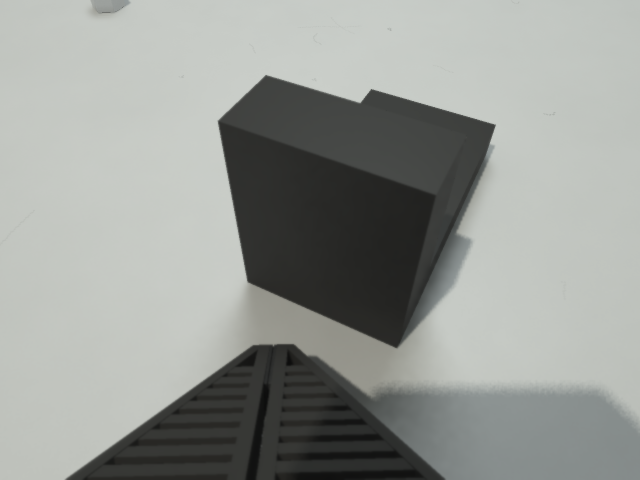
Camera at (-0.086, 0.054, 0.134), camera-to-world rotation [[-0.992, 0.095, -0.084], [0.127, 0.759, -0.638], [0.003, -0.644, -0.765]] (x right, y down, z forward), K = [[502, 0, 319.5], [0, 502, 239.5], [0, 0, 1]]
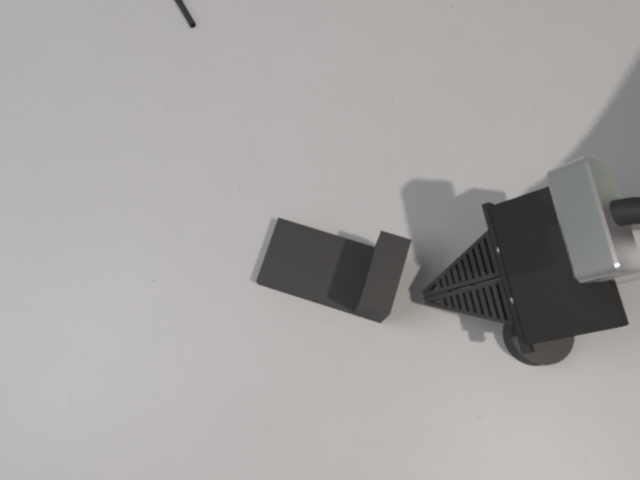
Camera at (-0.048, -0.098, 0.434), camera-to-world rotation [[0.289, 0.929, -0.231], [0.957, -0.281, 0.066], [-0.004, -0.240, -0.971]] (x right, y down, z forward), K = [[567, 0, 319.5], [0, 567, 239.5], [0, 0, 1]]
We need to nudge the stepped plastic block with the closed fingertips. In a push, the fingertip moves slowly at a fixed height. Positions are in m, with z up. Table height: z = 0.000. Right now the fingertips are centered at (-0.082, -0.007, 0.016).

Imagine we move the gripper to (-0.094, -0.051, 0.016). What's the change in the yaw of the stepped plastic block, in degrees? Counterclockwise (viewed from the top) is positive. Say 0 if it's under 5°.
-14
